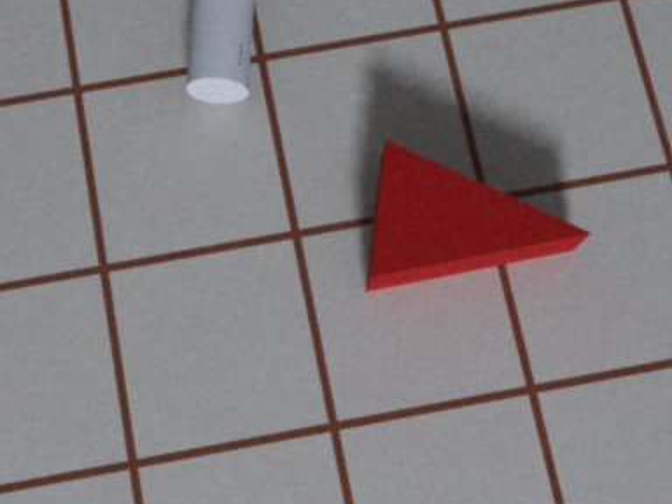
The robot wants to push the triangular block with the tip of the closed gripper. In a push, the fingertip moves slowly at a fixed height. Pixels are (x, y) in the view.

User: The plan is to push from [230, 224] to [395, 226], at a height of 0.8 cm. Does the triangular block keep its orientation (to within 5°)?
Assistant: Yes
